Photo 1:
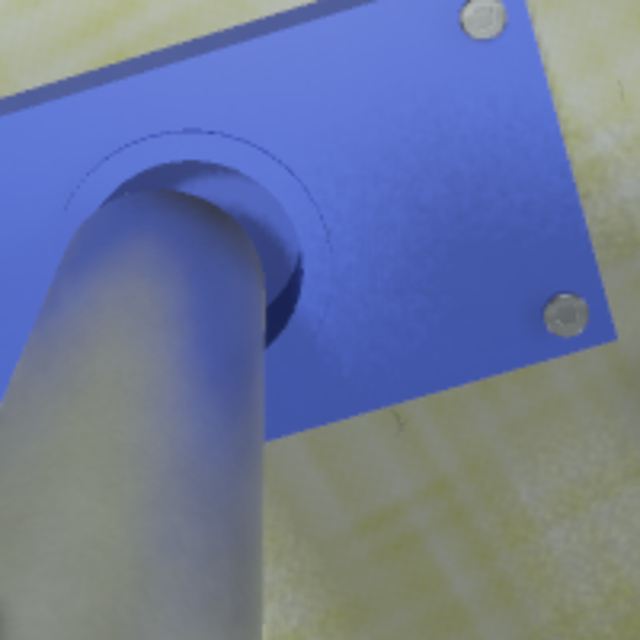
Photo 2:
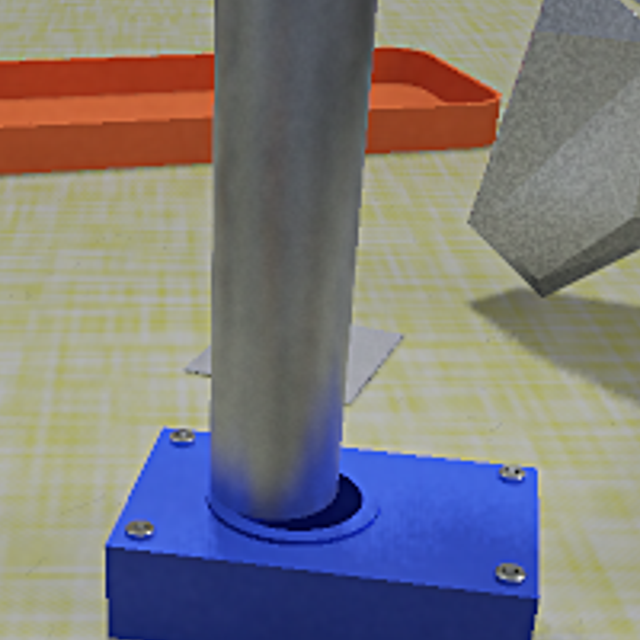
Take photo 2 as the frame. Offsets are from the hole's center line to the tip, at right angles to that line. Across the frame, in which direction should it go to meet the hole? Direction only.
right

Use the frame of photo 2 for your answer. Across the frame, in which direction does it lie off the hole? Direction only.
left

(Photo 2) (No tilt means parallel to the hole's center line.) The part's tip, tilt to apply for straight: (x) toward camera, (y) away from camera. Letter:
x

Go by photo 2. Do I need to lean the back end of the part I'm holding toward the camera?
No.

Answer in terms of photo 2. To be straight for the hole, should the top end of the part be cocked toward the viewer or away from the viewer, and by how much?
Away from the viewer, 3°
